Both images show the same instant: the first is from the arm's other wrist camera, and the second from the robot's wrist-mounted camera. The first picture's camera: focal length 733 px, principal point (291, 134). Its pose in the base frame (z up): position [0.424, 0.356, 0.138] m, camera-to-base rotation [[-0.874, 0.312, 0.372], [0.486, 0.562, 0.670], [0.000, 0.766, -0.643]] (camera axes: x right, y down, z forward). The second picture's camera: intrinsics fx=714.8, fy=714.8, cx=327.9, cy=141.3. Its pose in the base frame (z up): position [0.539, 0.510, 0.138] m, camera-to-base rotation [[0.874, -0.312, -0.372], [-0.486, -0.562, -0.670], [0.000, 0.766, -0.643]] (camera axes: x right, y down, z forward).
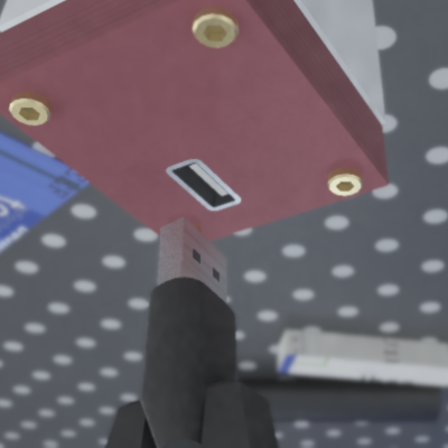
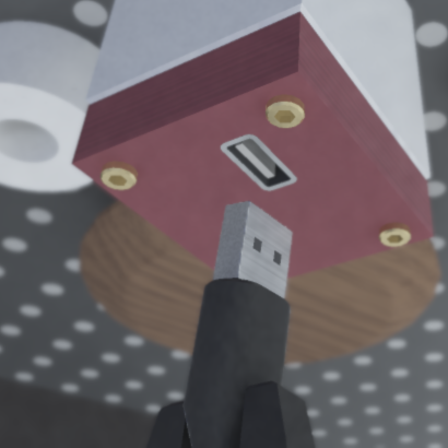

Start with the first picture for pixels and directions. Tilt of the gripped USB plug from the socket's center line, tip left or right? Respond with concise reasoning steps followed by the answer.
Tip at (194, 242)
30 mm back along its center line: (190, 422)
If it were straight, that would be at (175, 439)
The difference has a component of 13.9 px right
At about 7.82 px/mm, that's 13.9 / 7.82 = 1.8 mm
Its back end leans asin(1.8 / 30) = 3° that way, so its tip points left
Answer: left
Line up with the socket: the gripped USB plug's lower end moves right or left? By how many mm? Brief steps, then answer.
Tip at (194, 242), socket at (204, 185)
Gap along the axis ≈ 10.8 mm
Pushed straight in, it lands at (200, 186)
Its miss has a component of 4.3 px left
Scale that way ≈ 6.03 px/mm
Offset = 4.3 / 6.03 = 0.7 mm
Answer: 0.7 mm right
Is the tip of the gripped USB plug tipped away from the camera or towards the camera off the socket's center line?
away
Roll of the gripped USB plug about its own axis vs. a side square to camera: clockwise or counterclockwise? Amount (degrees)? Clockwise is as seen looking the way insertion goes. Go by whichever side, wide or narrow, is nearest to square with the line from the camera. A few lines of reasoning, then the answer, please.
Across its tip, its midline runs from (182, 248) to (206, 237)
Square to the camera, that would run from (180, 242) to (209, 242)
So it's rolled about 35° counterclockwise
Answer: 35 deg counterclockwise
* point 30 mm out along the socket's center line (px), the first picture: (188, 359)
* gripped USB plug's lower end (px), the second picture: (260, 218)
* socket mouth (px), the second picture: (259, 163)
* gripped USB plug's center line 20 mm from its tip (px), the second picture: (240, 350)
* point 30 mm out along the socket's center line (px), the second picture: (246, 337)
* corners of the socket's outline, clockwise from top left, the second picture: (225, 147), (250, 137), (292, 179), (267, 187)
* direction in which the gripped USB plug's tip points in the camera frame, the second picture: [0.09, -0.86, 0.50]
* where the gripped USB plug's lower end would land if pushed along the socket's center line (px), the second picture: (264, 162)
